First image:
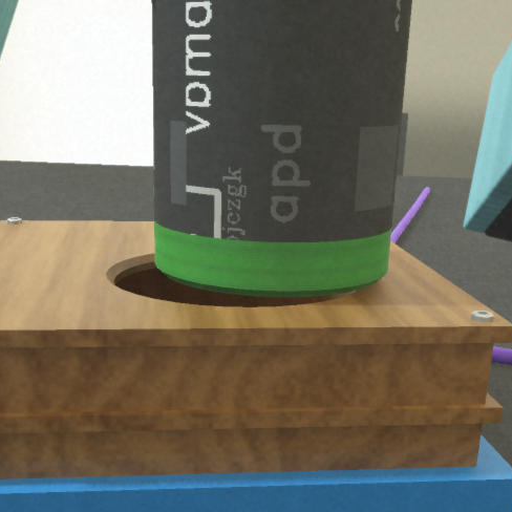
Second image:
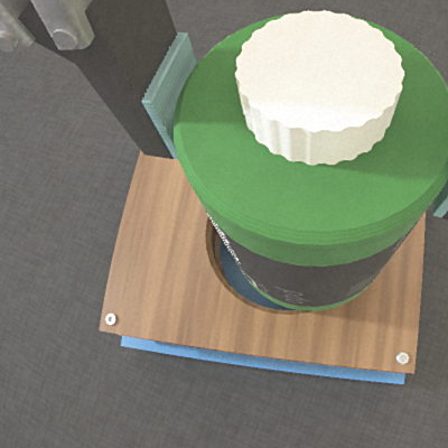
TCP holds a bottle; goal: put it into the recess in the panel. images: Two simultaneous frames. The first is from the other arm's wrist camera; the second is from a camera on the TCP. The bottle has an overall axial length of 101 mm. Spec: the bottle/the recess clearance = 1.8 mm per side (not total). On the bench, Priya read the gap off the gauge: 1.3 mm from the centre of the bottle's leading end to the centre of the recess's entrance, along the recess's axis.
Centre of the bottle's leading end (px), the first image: (270, 270)
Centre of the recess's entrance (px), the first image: (235, 273)
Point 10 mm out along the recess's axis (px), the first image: (236, 236)
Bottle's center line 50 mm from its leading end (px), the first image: (278, 70)
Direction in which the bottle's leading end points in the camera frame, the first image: [-0.02, 0.93, 0.37]
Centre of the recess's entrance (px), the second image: (288, 230)
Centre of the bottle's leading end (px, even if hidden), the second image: (310, 235)
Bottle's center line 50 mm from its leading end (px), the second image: (313, 181)
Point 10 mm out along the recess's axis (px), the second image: (287, 221)
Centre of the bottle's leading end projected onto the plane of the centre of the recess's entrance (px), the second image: (310, 236)
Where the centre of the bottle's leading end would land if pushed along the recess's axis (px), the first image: (270, 275)

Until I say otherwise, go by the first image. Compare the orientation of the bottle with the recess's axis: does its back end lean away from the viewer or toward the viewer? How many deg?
0.0 deg

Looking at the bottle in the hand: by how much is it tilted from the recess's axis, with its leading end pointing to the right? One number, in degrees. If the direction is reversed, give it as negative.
0.0

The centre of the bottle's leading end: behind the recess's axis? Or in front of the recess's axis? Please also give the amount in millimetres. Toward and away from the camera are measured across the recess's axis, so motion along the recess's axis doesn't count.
0 mm
